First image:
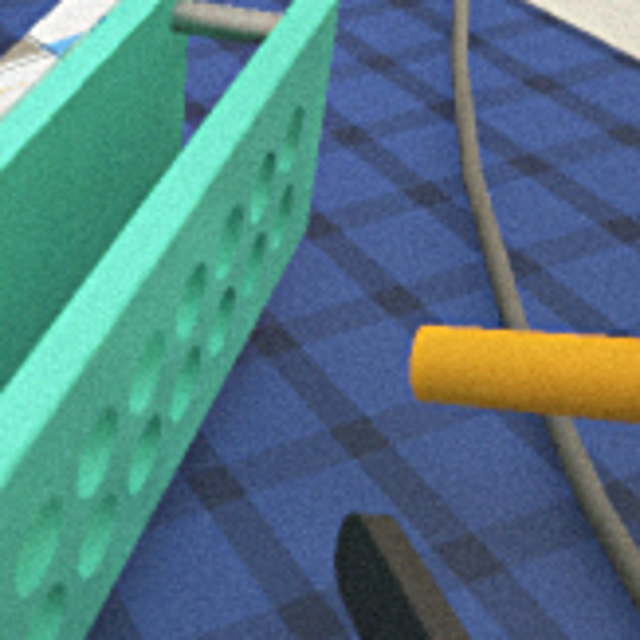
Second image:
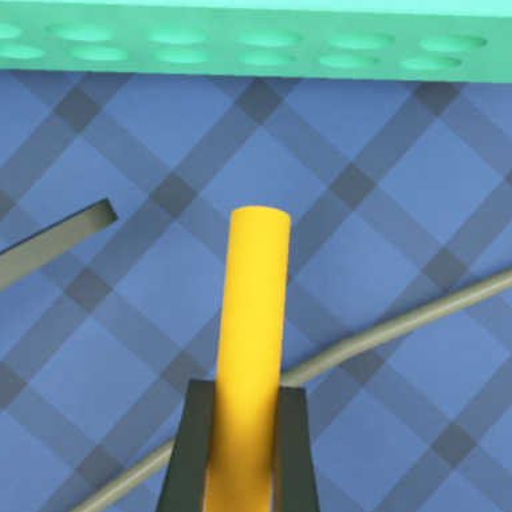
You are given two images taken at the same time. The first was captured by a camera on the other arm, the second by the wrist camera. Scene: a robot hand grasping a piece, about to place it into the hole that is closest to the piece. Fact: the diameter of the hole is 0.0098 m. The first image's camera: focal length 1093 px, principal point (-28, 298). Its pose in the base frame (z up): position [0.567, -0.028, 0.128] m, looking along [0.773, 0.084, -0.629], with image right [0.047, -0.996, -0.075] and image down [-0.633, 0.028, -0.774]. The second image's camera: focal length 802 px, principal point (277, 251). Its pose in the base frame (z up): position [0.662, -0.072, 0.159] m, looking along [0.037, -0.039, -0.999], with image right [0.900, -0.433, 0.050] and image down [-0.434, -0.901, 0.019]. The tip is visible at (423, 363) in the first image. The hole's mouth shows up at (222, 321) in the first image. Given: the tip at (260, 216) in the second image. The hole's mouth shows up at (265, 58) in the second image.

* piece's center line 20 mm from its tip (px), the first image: (611, 379)
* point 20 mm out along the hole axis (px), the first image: (376, 364)
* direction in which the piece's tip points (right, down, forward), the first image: [-0.77, -0.05, 0.64]
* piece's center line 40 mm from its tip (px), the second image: (238, 483)
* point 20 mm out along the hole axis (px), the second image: (263, 184)
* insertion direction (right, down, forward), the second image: [0.02, -1.00, -0.02]
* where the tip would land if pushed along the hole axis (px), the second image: (263, 54)
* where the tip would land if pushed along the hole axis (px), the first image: (222, 308)
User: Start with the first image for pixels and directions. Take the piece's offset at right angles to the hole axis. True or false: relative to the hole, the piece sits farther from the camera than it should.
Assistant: False
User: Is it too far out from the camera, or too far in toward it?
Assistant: Too far in toward the camera, 2.0 mm.
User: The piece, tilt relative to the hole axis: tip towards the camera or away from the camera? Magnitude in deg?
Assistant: away, 15°
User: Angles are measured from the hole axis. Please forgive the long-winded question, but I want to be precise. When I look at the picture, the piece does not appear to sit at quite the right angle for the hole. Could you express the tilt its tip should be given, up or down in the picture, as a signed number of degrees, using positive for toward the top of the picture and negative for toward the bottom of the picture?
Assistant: +11°
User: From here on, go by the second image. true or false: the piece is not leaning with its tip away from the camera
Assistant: false
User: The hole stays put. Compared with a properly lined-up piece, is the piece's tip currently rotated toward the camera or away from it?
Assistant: The tip is rotated 18° away from the camera.
